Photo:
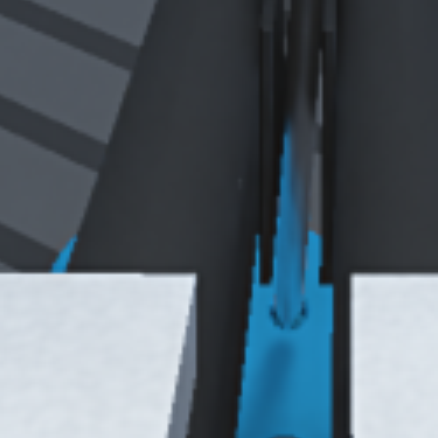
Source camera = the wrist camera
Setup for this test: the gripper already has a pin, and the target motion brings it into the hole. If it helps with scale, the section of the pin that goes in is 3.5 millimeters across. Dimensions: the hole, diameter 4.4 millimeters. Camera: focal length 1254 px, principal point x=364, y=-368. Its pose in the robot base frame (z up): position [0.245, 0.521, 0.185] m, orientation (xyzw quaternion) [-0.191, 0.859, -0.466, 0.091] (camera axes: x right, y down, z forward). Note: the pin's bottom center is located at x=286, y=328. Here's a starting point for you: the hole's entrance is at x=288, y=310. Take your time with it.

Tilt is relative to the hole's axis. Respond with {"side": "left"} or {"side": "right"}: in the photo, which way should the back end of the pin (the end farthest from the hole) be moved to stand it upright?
{"side": "left"}
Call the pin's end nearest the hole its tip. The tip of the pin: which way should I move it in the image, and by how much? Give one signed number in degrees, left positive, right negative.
-3°
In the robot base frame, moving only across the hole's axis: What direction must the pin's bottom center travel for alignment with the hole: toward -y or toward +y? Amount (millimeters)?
3 mm -y
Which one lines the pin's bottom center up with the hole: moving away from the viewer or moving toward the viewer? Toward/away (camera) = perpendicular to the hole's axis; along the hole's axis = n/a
Away
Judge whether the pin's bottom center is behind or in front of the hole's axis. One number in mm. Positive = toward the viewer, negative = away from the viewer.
3
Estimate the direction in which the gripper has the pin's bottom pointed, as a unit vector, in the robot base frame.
[0.03, 0.05, -1.00]
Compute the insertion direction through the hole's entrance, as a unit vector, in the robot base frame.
[0.00, 0.00, -1.00]
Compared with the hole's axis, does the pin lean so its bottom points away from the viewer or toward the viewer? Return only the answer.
Toward
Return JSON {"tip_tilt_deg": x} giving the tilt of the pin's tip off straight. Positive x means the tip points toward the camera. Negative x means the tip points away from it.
{"tip_tilt_deg": 2}
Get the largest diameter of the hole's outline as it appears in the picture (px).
37
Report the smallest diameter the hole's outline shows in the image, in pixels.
35
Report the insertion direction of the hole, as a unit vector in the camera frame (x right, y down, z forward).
[-0.02, 0.84, 0.55]
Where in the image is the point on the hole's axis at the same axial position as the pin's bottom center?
x=288, y=303
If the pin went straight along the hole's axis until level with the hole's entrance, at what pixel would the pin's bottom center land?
x=287, y=335
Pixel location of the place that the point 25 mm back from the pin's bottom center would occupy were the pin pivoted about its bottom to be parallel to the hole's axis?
x=284, y=206
